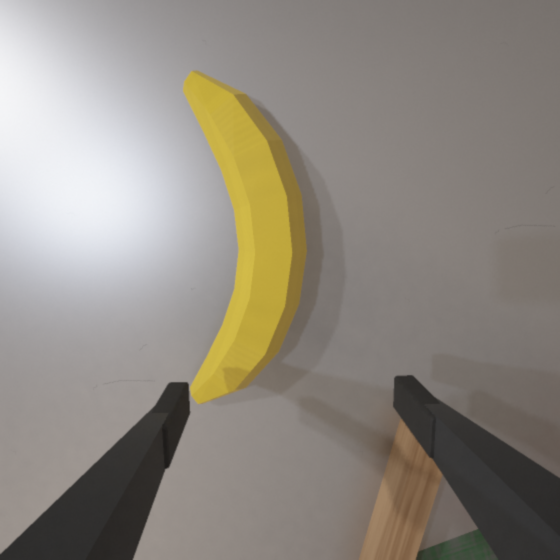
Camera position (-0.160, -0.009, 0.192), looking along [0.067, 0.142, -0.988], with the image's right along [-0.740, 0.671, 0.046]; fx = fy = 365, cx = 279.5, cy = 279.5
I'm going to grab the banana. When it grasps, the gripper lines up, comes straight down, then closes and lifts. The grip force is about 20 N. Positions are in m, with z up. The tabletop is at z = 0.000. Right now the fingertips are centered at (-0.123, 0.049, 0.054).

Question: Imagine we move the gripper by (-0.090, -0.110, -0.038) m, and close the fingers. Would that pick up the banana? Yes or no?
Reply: No

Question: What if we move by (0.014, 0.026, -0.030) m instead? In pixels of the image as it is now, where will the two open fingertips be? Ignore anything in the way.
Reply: (218, 423) and (383, 417)

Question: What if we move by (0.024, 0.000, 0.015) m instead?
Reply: (133, 460) and (358, 452)

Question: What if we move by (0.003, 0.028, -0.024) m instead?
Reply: (235, 418) and (405, 412)

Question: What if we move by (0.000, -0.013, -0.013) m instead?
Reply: (173, 363) and (364, 357)
